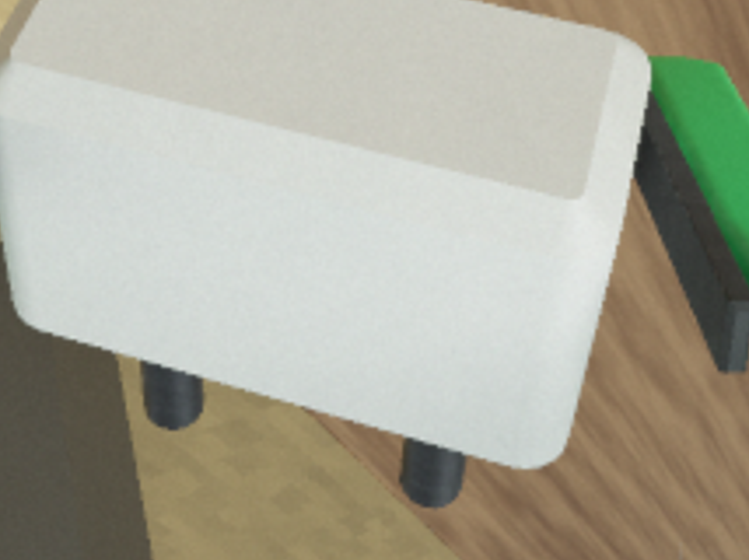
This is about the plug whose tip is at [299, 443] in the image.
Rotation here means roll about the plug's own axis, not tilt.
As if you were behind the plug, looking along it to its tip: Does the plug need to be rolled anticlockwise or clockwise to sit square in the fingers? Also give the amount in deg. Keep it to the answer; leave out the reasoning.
anticlockwise, 19 deg
